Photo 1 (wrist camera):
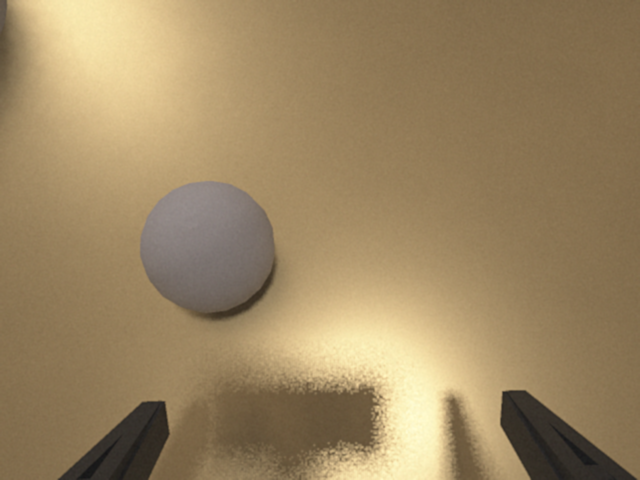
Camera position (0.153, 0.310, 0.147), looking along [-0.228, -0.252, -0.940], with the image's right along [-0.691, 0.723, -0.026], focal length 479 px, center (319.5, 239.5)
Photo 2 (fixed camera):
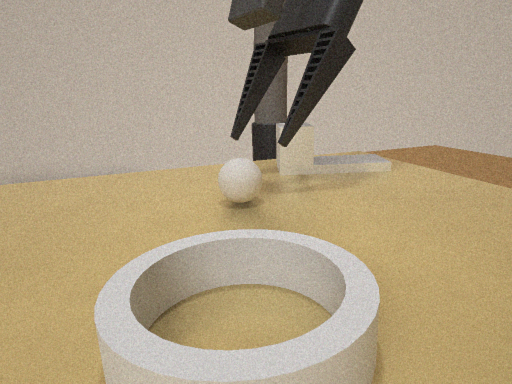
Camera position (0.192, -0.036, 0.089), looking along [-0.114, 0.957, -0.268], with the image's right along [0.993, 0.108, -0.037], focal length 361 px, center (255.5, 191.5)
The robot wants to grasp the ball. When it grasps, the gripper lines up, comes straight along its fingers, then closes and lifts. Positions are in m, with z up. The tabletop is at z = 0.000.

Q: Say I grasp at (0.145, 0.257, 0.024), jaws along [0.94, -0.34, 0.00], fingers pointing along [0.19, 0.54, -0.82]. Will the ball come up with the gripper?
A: Yes.

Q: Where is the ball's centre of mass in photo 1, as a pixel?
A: (209, 246)
